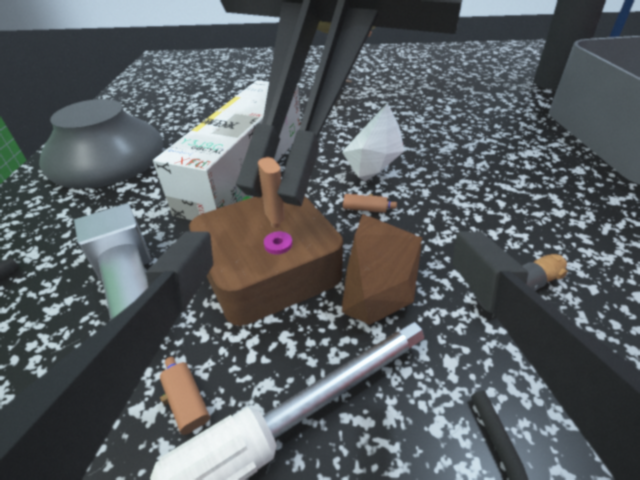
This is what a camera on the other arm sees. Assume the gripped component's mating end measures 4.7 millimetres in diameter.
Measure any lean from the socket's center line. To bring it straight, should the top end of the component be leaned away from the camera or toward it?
Lean it 3 degrees away from the camera.

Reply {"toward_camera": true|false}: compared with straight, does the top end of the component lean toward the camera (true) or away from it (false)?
{"toward_camera": true}

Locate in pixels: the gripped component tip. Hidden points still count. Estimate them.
(275, 225)

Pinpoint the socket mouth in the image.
(277, 240)

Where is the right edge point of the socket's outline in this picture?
(282, 240)

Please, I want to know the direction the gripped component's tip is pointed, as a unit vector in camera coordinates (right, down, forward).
[0.01, 0.71, 0.70]

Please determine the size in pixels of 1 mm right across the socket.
1.9

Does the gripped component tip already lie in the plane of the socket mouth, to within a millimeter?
No

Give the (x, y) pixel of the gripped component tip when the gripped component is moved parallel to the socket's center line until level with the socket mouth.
(277, 240)
